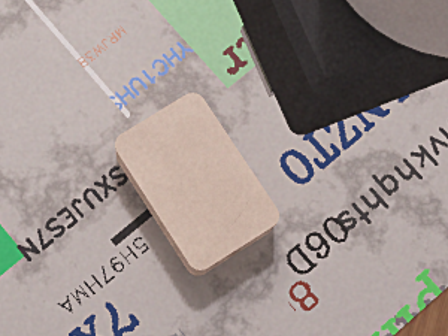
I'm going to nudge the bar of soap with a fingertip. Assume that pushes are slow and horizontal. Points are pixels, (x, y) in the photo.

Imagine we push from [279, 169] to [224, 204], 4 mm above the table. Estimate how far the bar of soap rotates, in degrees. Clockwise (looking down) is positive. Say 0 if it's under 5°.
27
